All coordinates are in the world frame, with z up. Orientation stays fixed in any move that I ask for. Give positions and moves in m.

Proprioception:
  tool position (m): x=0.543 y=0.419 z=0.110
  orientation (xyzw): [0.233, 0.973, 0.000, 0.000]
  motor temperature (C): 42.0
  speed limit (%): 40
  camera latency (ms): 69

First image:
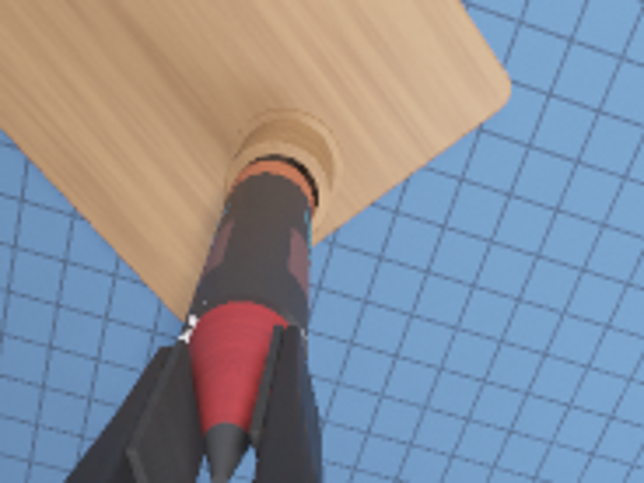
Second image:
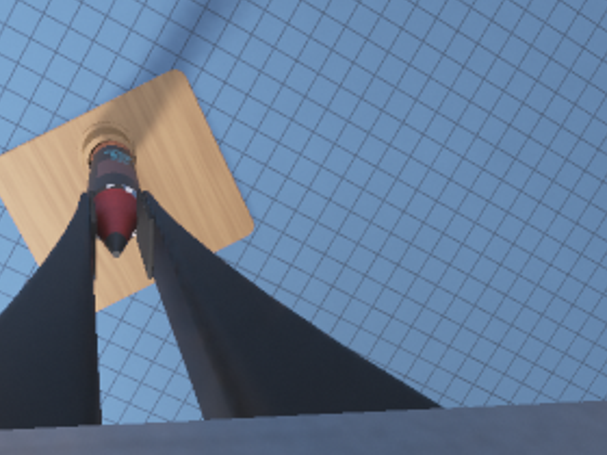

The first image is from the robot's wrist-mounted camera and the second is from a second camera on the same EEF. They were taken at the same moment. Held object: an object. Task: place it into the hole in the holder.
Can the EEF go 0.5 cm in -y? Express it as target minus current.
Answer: x=0.000 y=-0.005 z=0.000

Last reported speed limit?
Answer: 40%
